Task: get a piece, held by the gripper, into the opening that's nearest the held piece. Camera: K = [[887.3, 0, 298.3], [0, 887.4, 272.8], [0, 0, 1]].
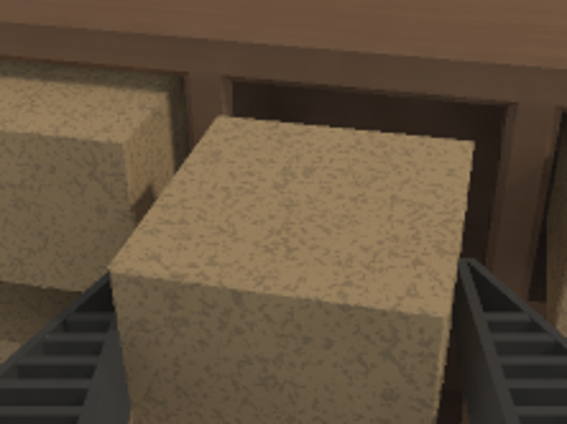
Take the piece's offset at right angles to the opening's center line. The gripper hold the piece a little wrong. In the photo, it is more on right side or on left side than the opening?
Left side
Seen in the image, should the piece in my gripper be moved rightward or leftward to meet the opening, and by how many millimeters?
Rightward, 2.1 mm
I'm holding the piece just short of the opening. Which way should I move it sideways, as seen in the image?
Right.
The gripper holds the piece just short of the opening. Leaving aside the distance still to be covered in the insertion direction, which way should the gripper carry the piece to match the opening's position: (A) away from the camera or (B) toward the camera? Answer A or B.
A
